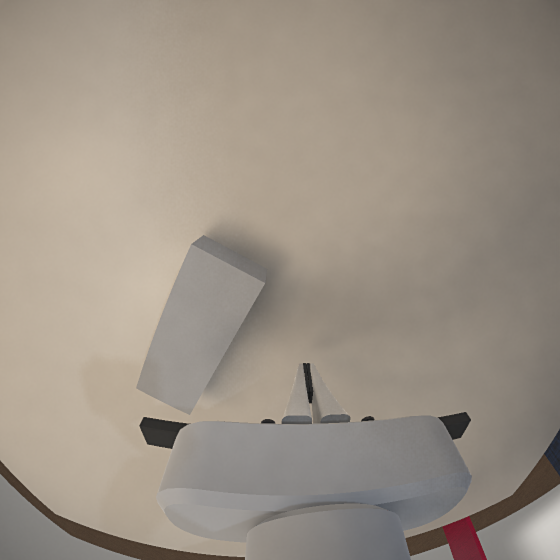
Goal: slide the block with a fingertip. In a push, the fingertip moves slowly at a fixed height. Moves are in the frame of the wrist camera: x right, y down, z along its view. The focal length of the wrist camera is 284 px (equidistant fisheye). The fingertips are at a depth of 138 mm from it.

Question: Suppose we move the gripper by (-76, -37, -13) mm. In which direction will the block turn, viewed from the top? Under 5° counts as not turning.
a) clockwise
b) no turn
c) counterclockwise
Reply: c

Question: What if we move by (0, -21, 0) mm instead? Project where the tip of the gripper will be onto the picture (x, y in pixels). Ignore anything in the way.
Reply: (306, 328)

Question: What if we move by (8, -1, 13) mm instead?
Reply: (318, 360)
